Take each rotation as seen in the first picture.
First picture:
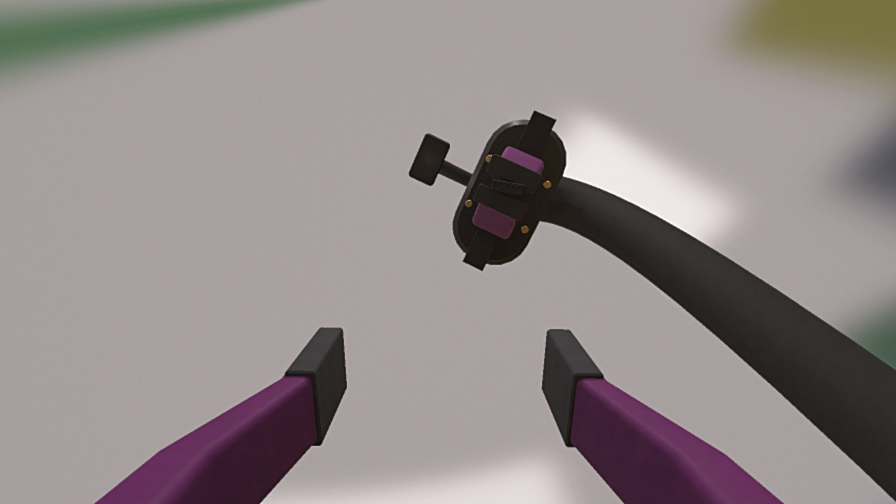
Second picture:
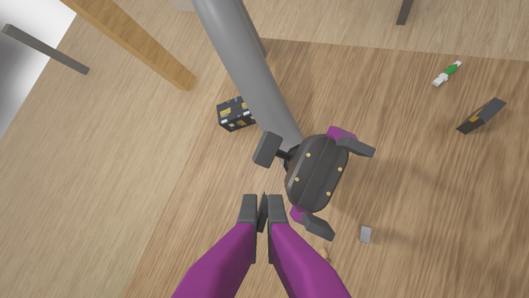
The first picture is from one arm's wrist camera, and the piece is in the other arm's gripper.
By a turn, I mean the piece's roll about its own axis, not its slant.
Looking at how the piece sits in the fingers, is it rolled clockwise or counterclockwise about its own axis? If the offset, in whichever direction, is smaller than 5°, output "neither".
counterclockwise

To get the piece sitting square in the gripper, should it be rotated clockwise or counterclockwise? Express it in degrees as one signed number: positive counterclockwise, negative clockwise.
-13.9

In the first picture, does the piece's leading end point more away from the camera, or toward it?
toward
